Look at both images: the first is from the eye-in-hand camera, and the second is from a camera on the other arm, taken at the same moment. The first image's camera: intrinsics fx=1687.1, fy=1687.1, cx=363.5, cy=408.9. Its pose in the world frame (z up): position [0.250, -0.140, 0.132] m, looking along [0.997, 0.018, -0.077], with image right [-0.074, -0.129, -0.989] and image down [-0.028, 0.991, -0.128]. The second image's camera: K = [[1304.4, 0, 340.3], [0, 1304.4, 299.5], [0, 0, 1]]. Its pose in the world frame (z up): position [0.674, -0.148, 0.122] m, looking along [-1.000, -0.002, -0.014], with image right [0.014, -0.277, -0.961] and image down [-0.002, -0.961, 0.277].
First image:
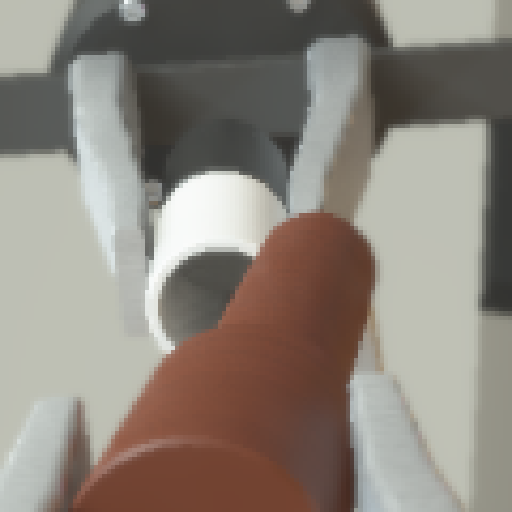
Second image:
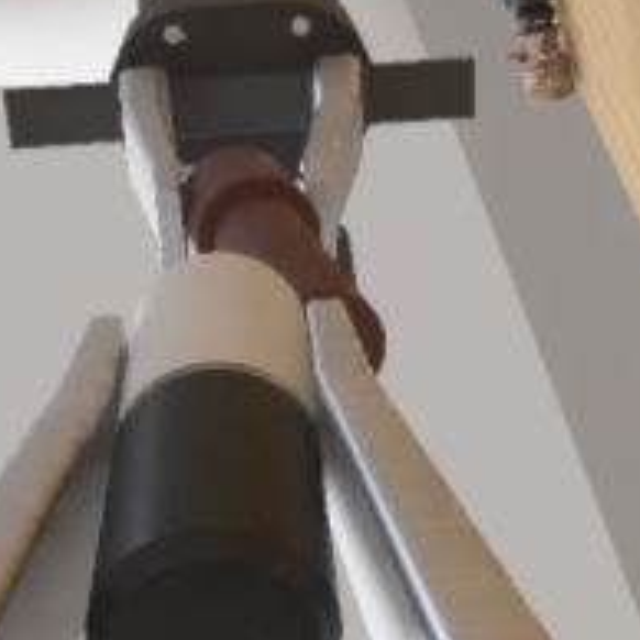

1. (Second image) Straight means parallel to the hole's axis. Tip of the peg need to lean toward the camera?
No

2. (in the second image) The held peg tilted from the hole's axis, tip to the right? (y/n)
Yes

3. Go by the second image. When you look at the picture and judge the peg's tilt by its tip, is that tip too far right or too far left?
The tip is too far right.

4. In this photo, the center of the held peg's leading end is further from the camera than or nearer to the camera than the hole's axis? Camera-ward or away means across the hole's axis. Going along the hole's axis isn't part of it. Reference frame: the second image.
Further
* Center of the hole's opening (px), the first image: (222, 308)
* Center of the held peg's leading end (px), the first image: (317, 271)
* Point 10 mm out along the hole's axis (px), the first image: (221, 334)
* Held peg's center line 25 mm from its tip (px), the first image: (297, 321)
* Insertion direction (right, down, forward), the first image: [-0.06, -0.43, 0.90]
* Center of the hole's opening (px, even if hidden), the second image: (220, 331)
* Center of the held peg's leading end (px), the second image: (327, 348)
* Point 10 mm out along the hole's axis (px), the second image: (220, 300)
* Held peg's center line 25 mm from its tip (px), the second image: (297, 299)
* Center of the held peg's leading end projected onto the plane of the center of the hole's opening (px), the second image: (332, 382)
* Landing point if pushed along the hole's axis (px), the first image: (314, 246)
